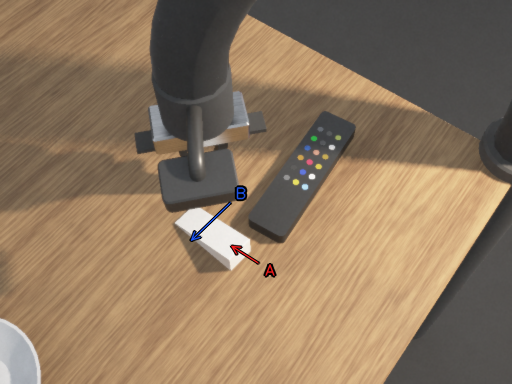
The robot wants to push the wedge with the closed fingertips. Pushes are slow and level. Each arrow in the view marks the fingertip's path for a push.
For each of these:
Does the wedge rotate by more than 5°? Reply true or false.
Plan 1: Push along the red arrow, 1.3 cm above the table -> false
